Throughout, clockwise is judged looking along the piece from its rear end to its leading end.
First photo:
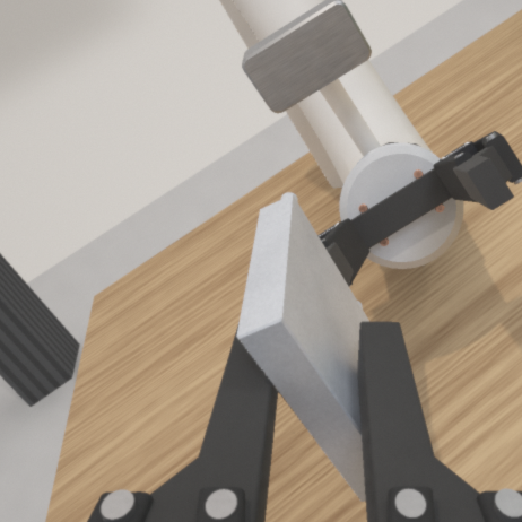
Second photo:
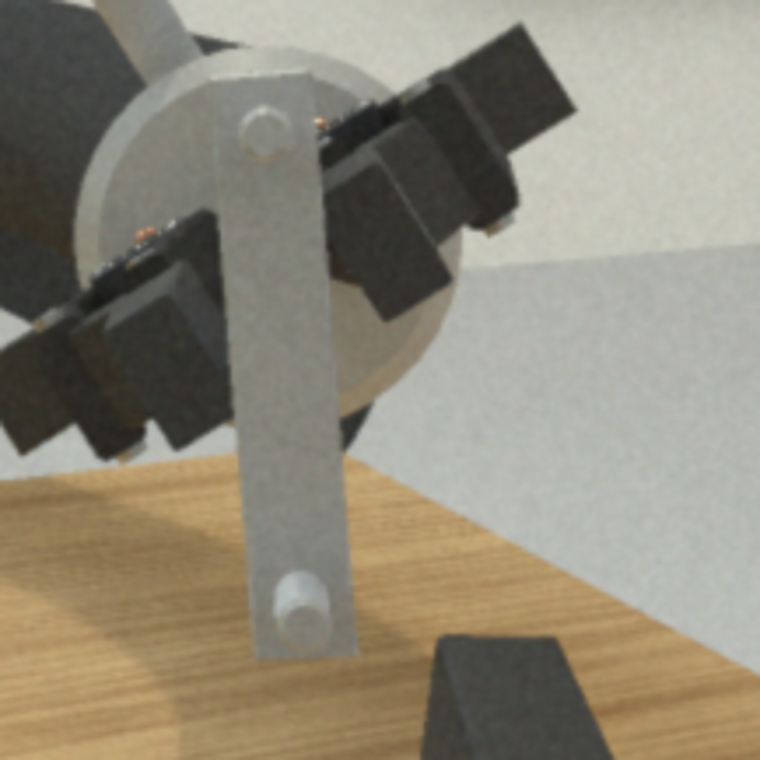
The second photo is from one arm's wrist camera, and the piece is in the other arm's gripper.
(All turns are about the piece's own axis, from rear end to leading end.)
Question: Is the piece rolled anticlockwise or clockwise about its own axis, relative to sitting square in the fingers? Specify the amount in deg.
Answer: 28 deg anticlockwise
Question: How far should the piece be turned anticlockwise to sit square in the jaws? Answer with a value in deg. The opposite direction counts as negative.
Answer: -28
